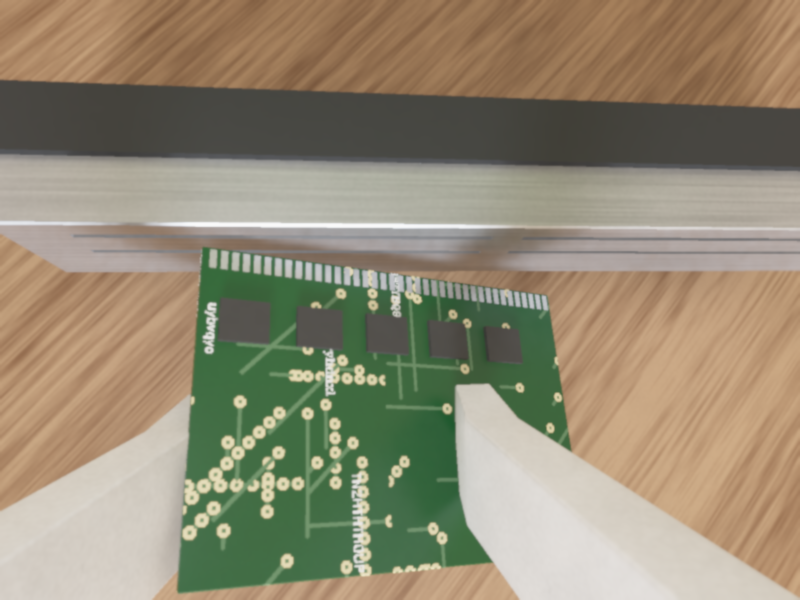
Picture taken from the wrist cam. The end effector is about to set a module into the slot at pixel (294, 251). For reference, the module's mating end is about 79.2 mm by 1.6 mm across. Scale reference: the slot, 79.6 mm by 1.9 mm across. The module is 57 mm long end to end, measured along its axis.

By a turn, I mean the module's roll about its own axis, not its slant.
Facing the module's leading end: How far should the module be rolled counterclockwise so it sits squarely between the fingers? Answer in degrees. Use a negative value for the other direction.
-25
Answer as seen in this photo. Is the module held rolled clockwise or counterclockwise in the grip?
Clockwise
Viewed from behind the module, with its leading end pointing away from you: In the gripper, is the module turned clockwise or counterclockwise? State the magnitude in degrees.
25° clockwise
